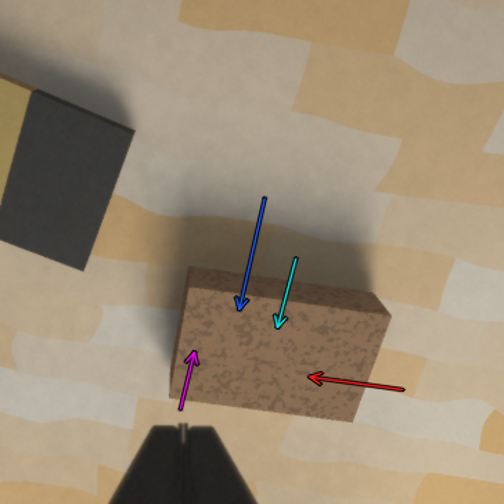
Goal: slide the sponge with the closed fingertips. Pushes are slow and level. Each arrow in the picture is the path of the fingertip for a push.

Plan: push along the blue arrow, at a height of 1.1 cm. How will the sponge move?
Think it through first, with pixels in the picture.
The push goes from (264, 198) to (239, 309).
In the picture, it goes mostly down.
The center of mass is at (271, 345).
The push's line passes left of the center of mass.
Pushing down, left of the center of mass, turns it counterclockwise.
Answer: It slides, and turns counterclockwise by about 15° (seen from above).
